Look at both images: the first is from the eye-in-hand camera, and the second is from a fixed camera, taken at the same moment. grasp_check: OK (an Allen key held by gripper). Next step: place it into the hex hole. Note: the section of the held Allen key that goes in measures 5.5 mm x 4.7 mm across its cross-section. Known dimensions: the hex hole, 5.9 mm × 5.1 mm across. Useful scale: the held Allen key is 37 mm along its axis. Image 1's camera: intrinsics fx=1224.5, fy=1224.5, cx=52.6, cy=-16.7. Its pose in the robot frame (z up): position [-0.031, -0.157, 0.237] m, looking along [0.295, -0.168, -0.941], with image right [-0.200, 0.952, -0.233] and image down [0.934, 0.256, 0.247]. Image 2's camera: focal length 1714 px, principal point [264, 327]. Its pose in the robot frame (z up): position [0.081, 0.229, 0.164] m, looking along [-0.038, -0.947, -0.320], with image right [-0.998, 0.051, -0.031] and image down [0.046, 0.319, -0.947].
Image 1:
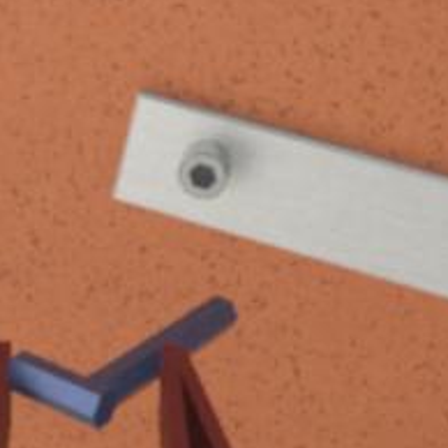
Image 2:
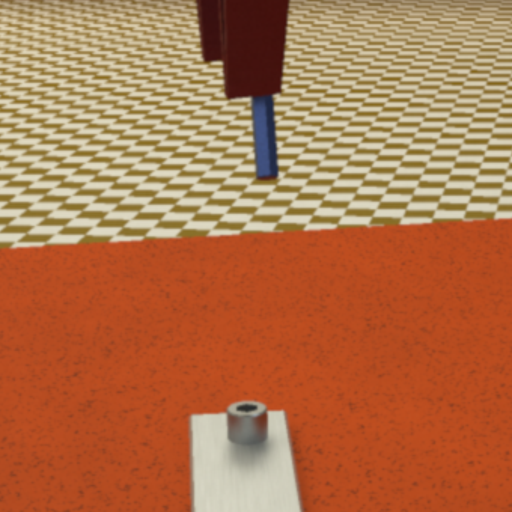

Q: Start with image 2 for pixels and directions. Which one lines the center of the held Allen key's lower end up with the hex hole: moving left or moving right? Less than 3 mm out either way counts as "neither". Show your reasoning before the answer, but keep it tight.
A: Tip at [267, 178], hex hole at [246, 408]
Gap along the axis ≈ 59.1 mm
Pushed straight in, it lands at [275, 420]
Its miss has a component of 27.9 px right
Scale that way ≈ 4.15 px/mm
Offset = 27.9 / 4.15 = 6.7 mm
Final answer: left

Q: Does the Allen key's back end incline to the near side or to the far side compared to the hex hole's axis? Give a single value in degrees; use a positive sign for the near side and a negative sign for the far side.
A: -25

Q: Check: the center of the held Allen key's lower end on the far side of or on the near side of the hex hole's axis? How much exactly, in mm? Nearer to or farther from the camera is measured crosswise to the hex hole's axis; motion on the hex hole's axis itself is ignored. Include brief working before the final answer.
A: Image 2: tip at [267, 178], hex hole at [246, 408]
Image 1: tip at [223, 311], hex hole at [202, 176]
Let g be the gap along the axis, d the offset away from image 2's camera, and s the offset to the right in image 2
s ≈ 6.7 mm
In image 2 it looks 51.9 mm out along the axis: 0.93 g + 0.36 d = 51.9
In image 1 it looks 8.7 mm across the axis (right is positive): -1.0 d + 0.01 s = 8.7
Solving: g = 59.1 mm, d = -8.6 mm
Final answer: 8.6 mm to the near side

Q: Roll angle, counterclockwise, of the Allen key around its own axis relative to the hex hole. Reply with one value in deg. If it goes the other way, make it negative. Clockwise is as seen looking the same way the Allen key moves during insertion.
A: +11

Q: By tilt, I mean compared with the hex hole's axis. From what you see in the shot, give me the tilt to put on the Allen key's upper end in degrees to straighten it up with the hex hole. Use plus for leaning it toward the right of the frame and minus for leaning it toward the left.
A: 2°
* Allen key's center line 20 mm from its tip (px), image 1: [149, 360]
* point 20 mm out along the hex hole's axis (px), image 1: [189, 219]
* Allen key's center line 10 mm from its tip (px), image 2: [264, 135]
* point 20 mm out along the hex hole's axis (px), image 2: [244, 330]
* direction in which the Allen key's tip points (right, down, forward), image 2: [0.07, 0.99, -0.11]
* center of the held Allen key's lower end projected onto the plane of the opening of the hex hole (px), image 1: [254, 160]
